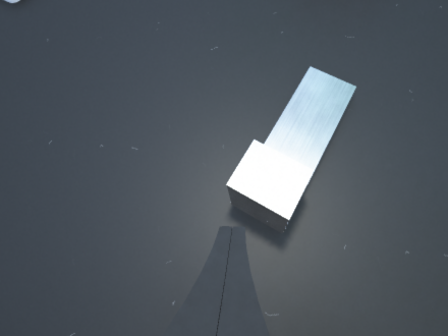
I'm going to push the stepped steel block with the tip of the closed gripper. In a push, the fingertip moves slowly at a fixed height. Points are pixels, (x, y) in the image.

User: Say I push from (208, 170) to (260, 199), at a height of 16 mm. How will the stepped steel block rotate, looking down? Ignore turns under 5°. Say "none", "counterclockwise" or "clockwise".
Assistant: counterclockwise

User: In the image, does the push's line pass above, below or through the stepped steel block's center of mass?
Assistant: Below it
